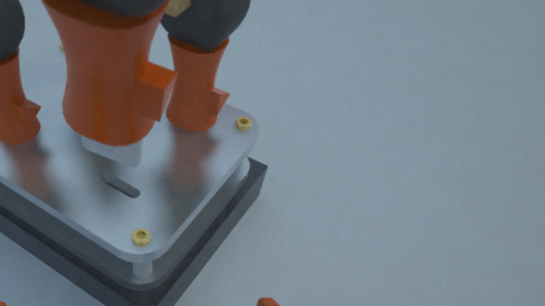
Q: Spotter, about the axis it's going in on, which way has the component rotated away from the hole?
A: Counterclockwise
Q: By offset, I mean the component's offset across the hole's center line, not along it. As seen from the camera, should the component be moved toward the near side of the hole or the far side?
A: far
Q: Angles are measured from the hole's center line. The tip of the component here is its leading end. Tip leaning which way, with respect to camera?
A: Away from the camera.
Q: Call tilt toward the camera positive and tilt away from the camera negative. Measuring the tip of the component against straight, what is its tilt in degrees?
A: -17°
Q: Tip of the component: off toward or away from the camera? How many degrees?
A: Away, 17°
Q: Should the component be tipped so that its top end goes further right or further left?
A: left
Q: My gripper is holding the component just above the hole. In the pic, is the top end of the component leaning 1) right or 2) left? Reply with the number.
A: 1
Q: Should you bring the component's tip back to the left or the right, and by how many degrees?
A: The right, 2°
